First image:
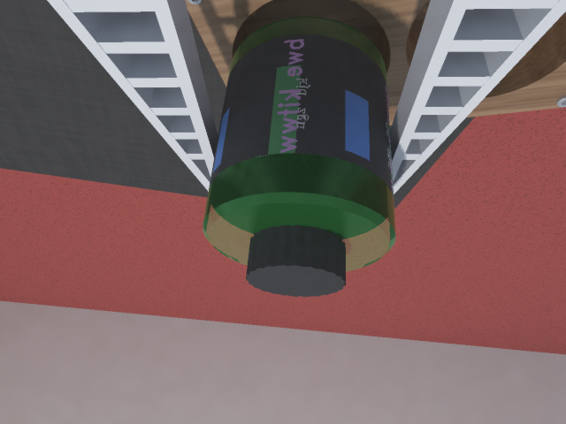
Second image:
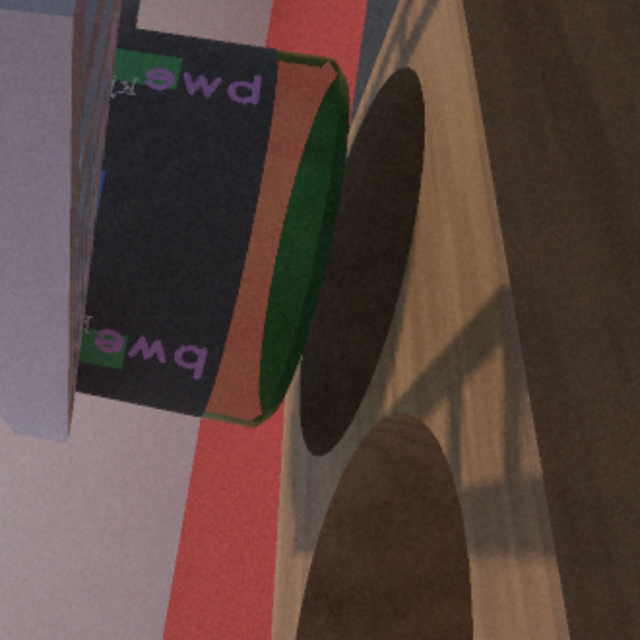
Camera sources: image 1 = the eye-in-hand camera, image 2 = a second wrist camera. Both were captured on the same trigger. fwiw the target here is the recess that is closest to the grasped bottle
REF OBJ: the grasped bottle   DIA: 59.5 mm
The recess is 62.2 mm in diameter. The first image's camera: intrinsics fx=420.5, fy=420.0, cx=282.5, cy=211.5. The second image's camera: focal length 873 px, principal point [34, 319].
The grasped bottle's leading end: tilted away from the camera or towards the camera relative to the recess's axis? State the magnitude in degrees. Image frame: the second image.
Towards, 1 degree
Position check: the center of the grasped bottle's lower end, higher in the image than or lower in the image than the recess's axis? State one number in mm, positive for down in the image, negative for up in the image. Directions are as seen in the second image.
-1
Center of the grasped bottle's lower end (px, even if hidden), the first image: [307, 79]
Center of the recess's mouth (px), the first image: [310, 64]
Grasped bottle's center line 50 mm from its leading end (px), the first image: [300, 191]
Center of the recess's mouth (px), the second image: [351, 265]
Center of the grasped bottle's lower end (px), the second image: [298, 249]
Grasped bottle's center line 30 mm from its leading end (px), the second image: [115, 217]
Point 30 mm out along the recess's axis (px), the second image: [166, 230]
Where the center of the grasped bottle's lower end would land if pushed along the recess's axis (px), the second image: [352, 259]
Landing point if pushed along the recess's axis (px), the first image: [308, 64]
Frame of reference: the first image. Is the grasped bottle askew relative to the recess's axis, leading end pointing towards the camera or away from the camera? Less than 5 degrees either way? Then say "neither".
neither
